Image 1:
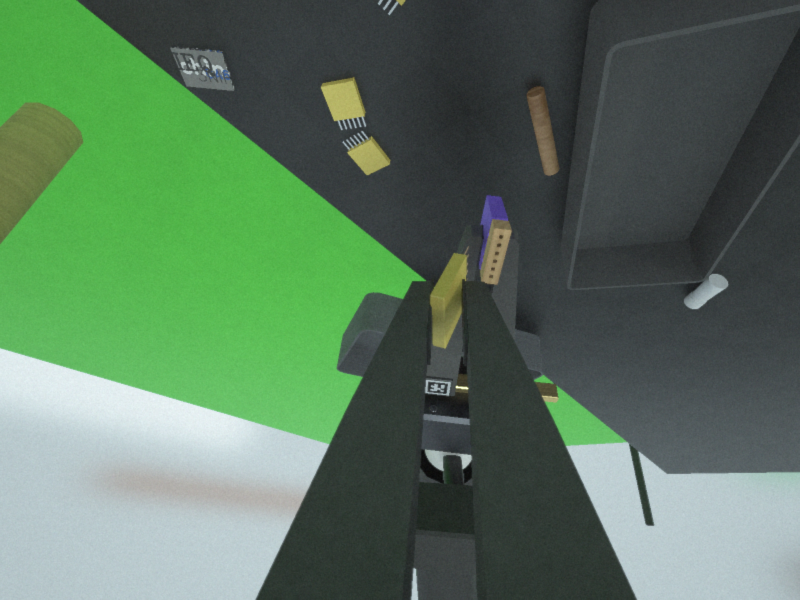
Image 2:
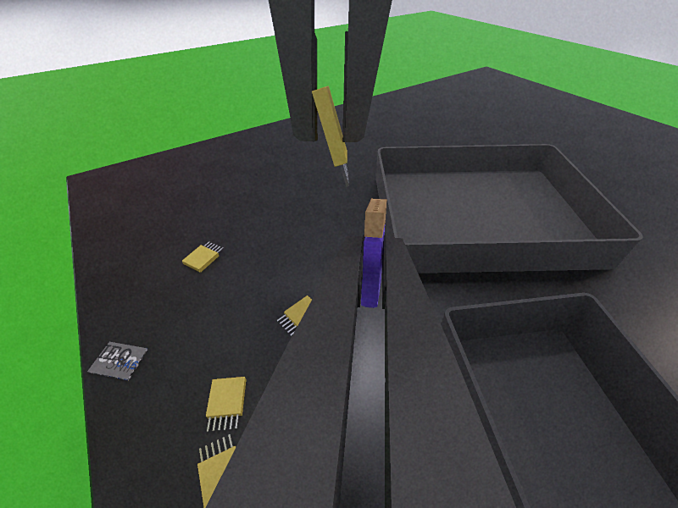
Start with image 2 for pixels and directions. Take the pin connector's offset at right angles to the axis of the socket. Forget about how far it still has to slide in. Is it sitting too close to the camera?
No

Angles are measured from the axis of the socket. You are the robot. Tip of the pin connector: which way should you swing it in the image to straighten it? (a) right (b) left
b

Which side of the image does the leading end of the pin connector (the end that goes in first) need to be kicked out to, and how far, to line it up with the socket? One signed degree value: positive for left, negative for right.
17°

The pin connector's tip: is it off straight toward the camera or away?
Away, by 8°.

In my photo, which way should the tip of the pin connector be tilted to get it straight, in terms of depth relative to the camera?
Toward the camera

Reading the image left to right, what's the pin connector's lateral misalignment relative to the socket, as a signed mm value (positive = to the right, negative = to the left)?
-12 mm

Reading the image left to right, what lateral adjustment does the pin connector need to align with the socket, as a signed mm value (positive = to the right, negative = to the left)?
+12 mm
